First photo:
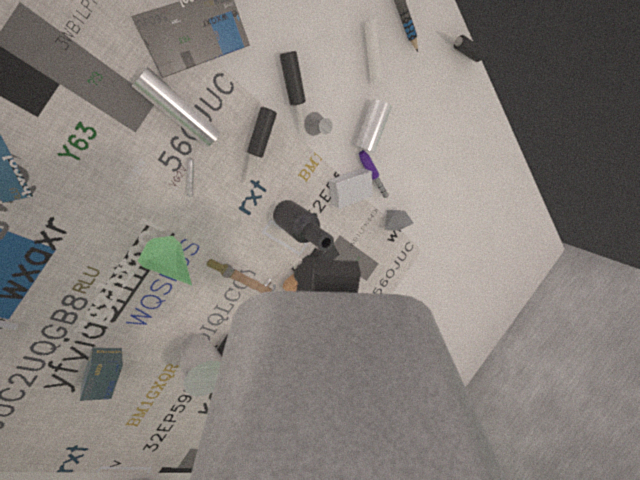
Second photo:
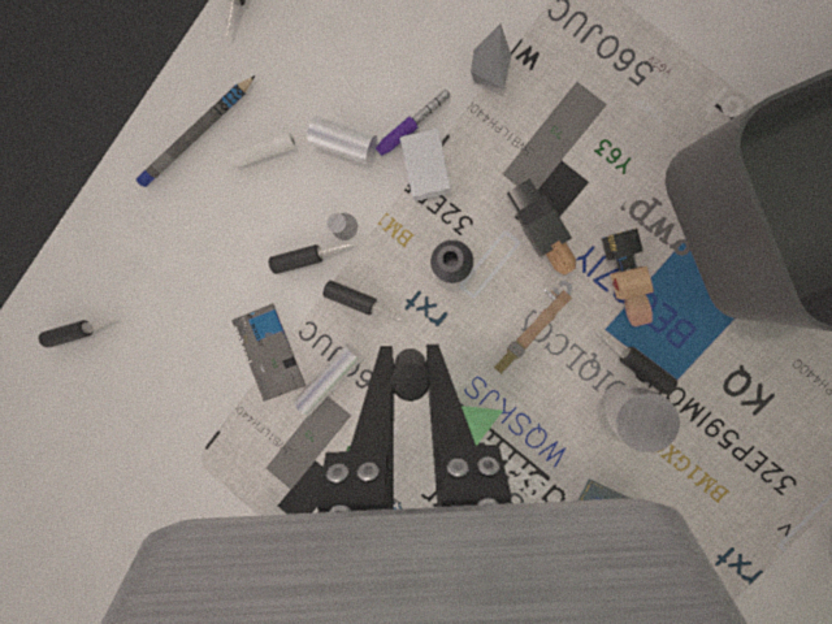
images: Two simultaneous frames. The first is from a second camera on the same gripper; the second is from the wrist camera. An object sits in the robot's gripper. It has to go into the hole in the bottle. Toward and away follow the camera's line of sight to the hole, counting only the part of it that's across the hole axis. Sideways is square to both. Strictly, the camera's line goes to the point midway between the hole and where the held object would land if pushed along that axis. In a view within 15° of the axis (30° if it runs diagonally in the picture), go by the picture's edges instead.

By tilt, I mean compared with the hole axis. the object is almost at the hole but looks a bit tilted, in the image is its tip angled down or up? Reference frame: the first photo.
its tip is angled up.

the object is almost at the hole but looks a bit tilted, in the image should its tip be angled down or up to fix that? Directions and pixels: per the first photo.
its tip should be angled down.

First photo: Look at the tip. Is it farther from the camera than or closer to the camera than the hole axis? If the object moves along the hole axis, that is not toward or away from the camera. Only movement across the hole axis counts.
closer

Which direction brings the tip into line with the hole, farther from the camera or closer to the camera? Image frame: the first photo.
farther

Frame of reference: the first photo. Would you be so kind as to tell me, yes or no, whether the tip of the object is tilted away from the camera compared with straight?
No

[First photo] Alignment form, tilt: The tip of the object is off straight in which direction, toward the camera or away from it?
The tip is off straight by 5.4° toward the camera.

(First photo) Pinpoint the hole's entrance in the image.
(326, 242)

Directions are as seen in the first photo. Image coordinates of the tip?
(284, 247)

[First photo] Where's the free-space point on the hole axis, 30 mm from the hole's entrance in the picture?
(348, 259)

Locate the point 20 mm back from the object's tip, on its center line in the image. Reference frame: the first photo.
(299, 265)

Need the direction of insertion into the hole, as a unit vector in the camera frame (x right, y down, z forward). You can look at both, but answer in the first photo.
[-0.50, -0.37, 0.78]

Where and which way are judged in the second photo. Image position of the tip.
(410, 354)

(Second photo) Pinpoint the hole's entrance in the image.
(450, 258)

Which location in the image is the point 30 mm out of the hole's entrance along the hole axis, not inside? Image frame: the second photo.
(448, 255)

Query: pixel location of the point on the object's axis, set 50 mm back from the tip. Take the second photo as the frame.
(410, 375)

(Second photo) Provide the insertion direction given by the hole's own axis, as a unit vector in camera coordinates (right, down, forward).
[0.11, -0.07, 0.99]

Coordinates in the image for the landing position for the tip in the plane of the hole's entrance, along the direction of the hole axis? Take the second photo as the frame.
(416, 345)

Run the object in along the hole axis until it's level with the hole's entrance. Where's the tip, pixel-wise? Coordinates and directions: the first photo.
(266, 230)

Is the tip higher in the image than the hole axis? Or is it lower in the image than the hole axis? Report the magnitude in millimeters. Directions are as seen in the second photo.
lower, 47.7 mm

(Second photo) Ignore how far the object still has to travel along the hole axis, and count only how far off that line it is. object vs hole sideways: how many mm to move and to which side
18.2 mm, right

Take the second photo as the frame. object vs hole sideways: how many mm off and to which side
18.2 mm, left
